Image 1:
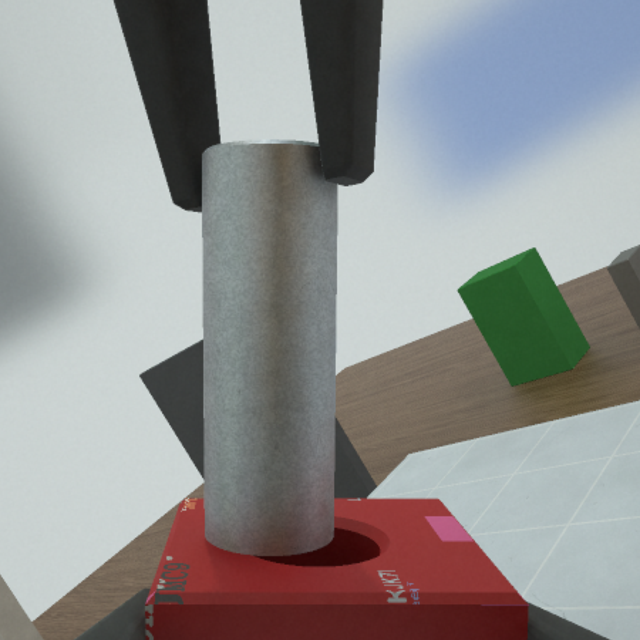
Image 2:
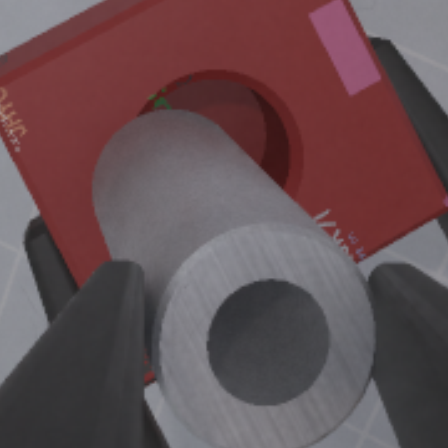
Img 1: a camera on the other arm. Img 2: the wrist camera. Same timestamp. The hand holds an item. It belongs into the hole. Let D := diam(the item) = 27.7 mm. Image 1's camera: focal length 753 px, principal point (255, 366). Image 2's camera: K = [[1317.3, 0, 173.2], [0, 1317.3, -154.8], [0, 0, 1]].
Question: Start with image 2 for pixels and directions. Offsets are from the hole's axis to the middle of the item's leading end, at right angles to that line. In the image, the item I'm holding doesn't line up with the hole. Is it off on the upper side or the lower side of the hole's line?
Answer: lower
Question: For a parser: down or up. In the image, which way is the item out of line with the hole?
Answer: down
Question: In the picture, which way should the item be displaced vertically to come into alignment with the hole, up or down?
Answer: Up
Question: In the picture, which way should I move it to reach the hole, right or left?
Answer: right
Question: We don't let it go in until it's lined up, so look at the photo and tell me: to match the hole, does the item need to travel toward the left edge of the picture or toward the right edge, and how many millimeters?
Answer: Toward the right edge, 8.4 mm
